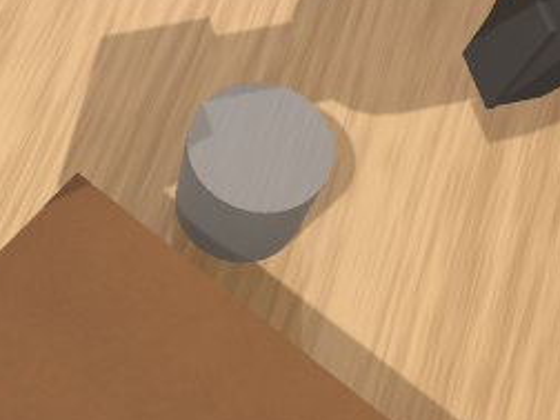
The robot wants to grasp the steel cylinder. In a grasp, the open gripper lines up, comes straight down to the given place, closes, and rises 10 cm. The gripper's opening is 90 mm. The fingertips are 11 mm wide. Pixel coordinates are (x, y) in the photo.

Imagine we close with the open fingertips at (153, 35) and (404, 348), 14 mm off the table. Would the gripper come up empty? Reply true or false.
false
